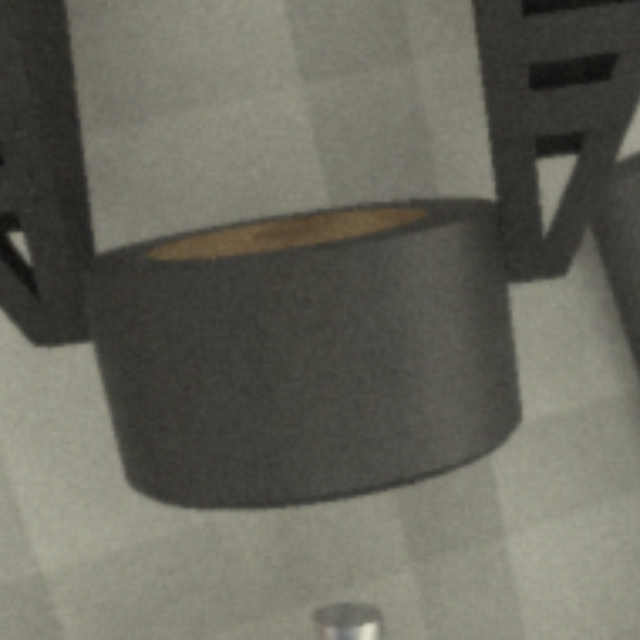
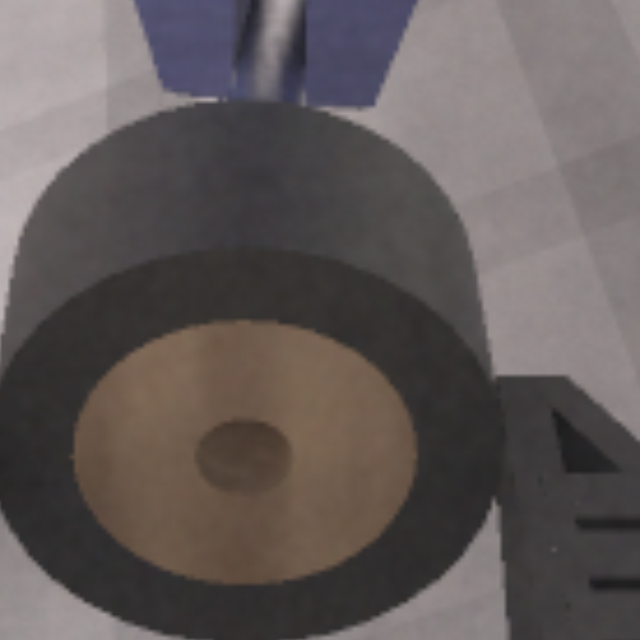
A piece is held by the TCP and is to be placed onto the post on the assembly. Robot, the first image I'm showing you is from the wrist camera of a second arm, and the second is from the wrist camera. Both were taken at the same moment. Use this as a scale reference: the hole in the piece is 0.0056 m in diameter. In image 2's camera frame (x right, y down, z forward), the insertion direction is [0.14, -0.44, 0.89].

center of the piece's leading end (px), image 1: [326, 451]
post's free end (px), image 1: [346, 614]
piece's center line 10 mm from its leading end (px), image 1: [302, 313]
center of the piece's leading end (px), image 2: [243, 288]
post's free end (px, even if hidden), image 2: [250, 162]
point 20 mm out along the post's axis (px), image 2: [210, 347]
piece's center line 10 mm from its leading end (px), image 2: [244, 393]
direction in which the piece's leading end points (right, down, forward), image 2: [0.01, -0.45, 0.89]
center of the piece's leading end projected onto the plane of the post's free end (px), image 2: [265, 177]
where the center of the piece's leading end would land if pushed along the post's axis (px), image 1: [333, 609]
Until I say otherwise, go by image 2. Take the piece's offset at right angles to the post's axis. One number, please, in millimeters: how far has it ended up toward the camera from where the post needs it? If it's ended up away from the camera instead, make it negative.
-1 mm
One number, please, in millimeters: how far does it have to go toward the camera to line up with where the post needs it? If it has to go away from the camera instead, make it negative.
+1 mm
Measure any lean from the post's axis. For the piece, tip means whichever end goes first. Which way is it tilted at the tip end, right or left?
left
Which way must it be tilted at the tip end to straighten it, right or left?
right
